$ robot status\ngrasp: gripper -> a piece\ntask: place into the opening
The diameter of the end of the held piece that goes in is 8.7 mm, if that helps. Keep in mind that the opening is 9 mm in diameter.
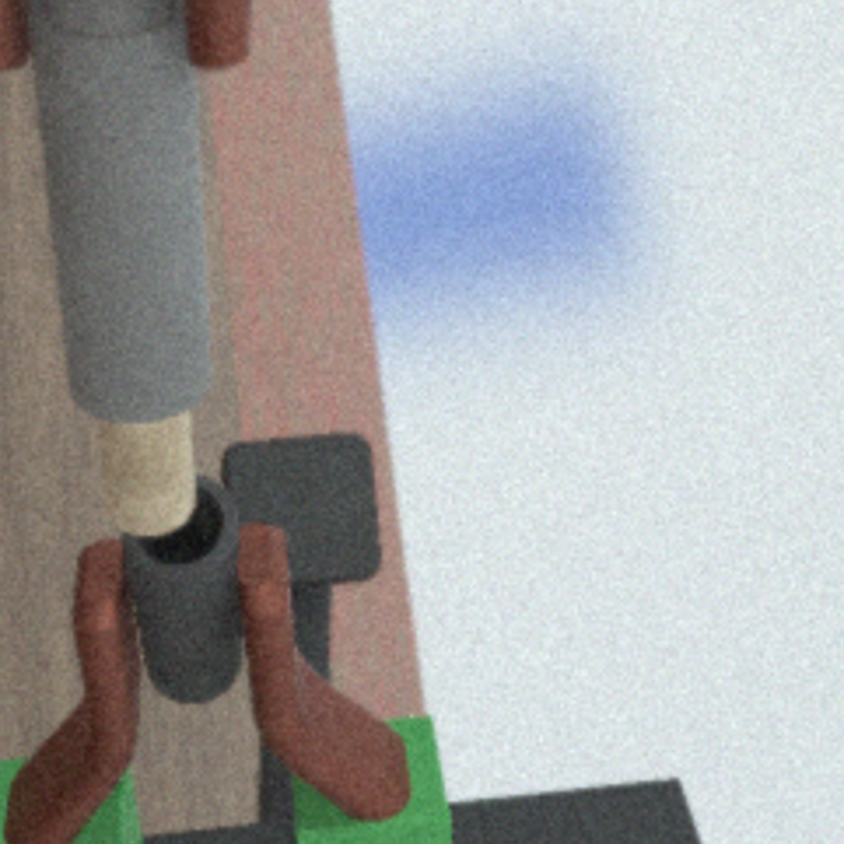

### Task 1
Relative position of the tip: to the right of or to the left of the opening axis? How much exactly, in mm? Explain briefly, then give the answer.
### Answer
Tip at [151, 504], opening at [179, 523]
Gap along the axis ≈ 4.3 mm
Pushed straight in, it lands at [153, 523]
Its miss has a component of 25.3 px to the left
Scale that way ≈ 10.04 px/mm
Offset = 25.3 / 10.04 = 2.5 mm
So: Left, 2.5 mm
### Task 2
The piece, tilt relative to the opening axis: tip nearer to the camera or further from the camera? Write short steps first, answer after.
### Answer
Tip at [151, 504]
50 mm back along its center line: [113, 56]
If it were straight, that would be at [107, 201]
The difference has a component of 166.7 px further from the camera
At about 9.89 px/mm, that's 166.7 / 9.89 = 16.9 mm
Its tail end leans asin(16.9 / 50) = 20° that way, so its tip points nearer to the camera
So: Nearer
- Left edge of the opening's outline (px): [134, 530]
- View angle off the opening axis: 25°
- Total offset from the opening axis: 2.6 mm
